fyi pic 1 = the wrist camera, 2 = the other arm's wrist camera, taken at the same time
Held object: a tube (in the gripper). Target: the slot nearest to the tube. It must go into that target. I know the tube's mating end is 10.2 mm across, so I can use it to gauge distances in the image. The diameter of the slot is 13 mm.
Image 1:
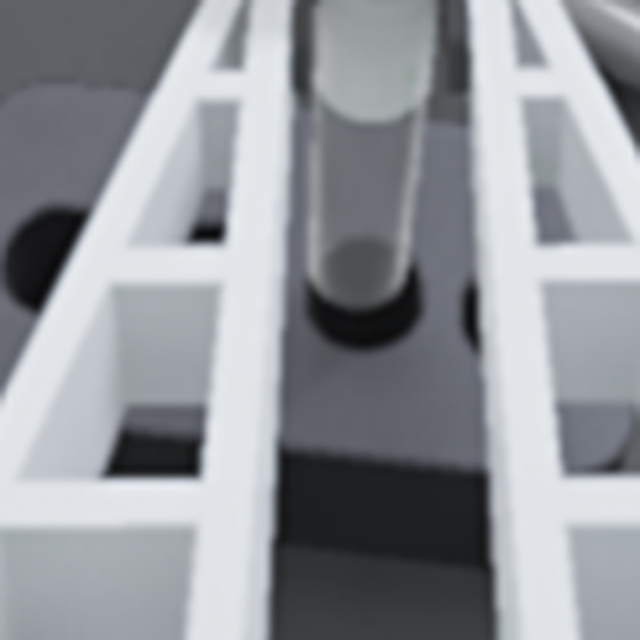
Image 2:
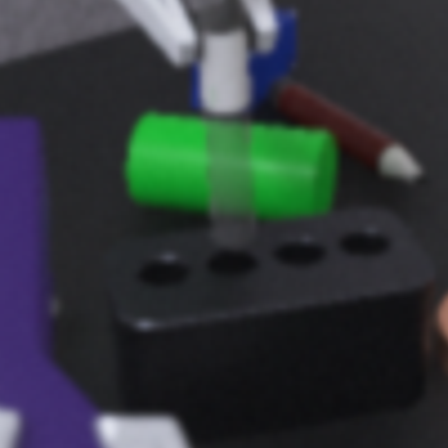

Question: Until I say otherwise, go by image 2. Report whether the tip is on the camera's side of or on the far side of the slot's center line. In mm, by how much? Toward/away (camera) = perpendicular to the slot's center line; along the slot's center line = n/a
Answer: Far side, 0.2 mm
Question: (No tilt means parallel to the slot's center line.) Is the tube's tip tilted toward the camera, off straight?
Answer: No.
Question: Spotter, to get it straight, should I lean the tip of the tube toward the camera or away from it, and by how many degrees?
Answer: Toward the camera, 5°
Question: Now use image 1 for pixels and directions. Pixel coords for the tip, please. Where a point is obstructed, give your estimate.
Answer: (356, 268)
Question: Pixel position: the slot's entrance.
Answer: (364, 293)
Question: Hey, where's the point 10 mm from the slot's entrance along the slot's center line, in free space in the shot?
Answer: (363, 255)
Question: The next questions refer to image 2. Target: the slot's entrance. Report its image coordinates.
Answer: (232, 261)
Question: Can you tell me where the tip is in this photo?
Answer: (234, 237)
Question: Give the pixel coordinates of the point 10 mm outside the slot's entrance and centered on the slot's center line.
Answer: (230, 225)
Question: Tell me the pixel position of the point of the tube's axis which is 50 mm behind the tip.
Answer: (222, 50)
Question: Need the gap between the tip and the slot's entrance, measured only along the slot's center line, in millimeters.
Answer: 6.7 mm
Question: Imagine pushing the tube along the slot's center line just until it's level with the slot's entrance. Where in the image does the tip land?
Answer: (235, 260)
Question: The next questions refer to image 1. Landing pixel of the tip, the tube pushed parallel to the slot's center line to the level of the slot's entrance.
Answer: (357, 292)
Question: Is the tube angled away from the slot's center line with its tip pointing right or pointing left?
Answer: Left
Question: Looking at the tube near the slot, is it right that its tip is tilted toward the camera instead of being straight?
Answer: Yes
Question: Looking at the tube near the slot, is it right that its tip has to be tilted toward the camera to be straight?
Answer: No
